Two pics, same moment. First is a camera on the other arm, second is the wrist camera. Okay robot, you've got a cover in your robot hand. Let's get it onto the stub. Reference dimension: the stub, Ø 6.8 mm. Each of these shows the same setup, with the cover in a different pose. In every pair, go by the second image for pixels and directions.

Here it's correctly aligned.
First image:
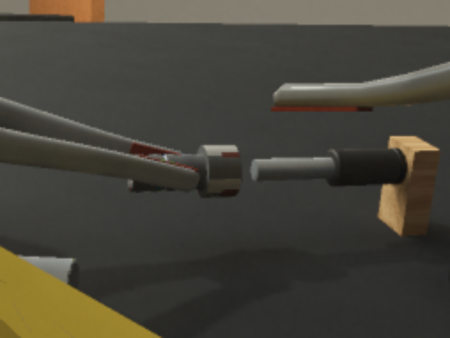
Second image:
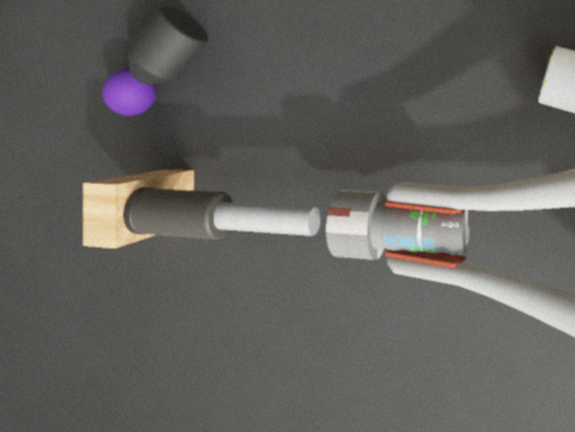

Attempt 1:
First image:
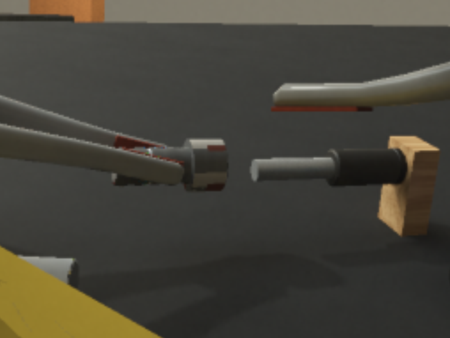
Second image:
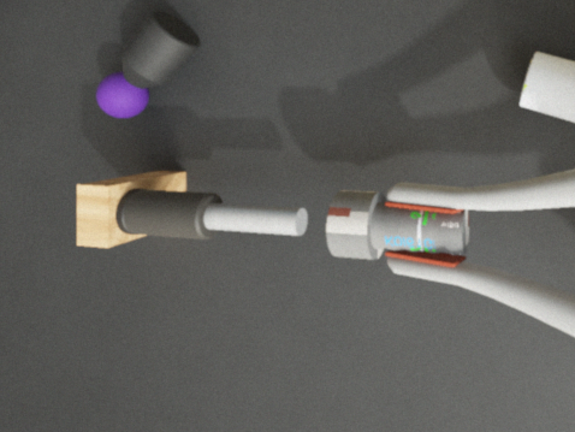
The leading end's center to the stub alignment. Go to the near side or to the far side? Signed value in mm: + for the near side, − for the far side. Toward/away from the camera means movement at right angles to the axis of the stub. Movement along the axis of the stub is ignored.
-3

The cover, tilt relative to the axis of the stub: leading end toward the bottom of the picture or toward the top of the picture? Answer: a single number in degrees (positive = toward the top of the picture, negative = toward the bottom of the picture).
0

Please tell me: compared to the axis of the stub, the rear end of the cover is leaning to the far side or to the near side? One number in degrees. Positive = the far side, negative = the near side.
0
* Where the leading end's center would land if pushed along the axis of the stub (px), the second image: [296, 220]

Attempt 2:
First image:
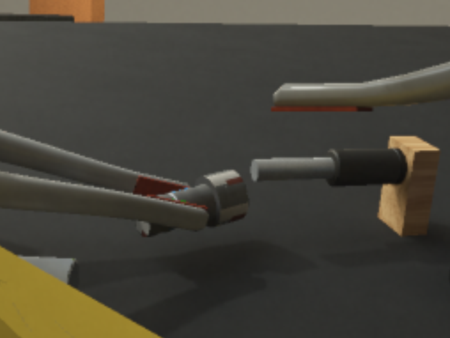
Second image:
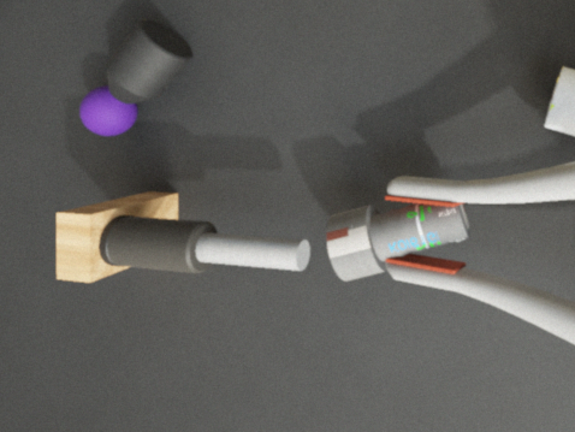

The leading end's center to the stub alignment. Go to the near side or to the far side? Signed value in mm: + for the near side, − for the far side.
7

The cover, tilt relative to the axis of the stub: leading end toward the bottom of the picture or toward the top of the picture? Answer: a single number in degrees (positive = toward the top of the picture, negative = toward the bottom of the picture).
-17
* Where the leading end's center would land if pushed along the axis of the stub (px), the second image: [318, 246]

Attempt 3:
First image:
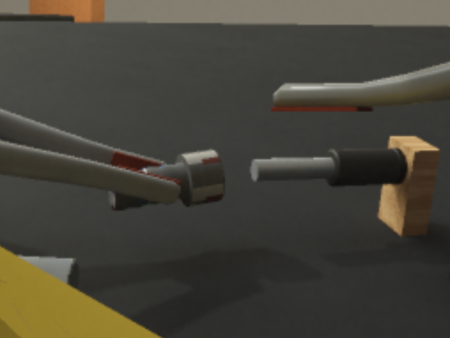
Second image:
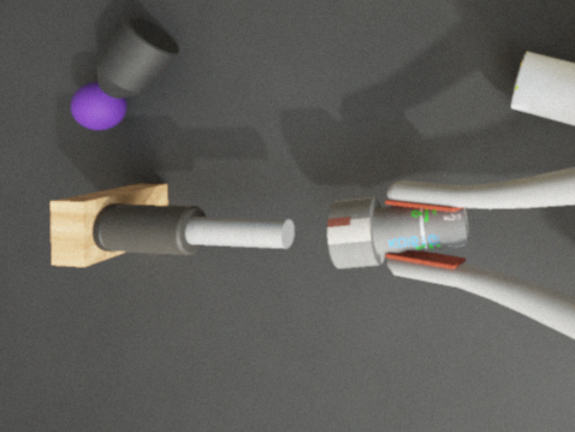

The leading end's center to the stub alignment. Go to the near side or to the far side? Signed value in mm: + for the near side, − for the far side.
1

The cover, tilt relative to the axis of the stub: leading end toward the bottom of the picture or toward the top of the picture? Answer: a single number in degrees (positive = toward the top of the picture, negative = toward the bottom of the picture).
-7

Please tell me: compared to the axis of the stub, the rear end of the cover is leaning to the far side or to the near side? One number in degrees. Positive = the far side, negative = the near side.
4
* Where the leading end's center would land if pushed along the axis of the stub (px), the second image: [290, 232]

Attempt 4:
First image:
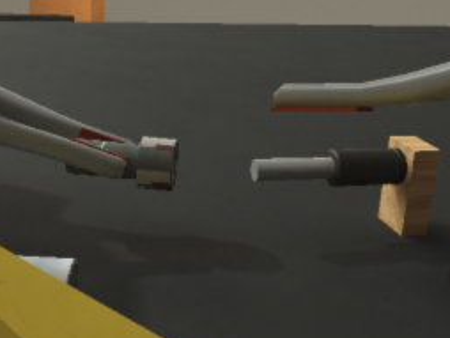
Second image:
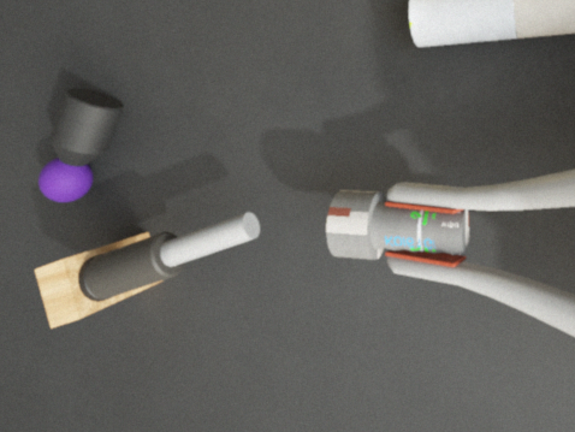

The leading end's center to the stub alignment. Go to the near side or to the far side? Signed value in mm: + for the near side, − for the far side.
0

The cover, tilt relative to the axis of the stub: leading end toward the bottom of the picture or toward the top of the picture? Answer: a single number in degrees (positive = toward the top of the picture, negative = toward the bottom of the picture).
20

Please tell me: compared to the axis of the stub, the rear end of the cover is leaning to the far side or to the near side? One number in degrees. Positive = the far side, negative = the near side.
1
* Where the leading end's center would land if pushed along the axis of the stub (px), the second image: [259, 249]

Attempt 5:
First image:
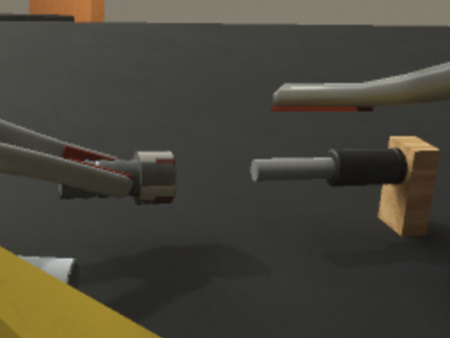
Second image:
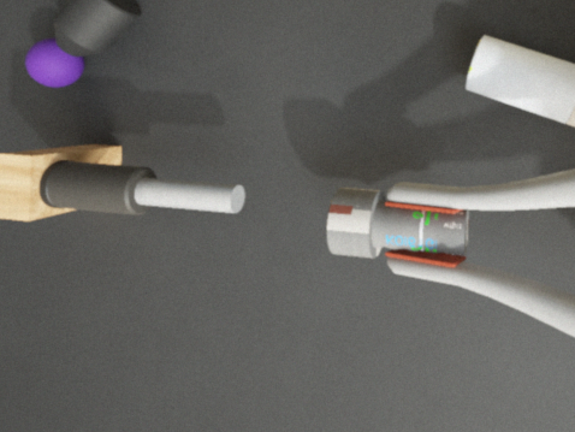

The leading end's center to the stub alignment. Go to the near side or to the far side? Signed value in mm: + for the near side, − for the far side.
4

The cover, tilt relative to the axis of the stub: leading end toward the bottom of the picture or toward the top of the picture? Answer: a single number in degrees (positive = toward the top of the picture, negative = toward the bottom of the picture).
0

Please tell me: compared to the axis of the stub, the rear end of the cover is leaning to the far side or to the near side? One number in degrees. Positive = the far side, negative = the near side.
0
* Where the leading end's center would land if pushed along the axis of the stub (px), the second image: [242, 211]
